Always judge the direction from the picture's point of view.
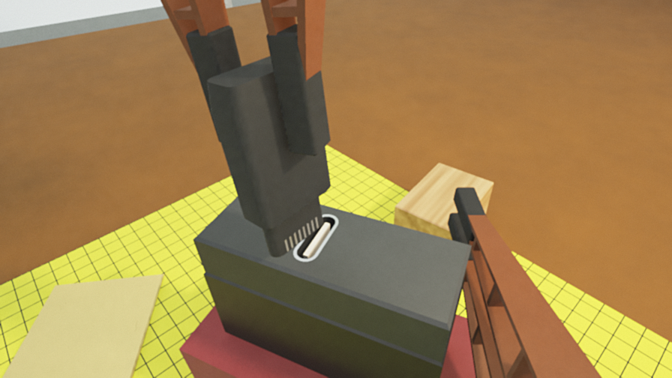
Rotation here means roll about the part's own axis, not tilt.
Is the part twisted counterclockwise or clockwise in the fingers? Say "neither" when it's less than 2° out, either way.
clockwise
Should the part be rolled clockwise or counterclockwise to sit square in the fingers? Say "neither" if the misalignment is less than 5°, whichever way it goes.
counterclockwise
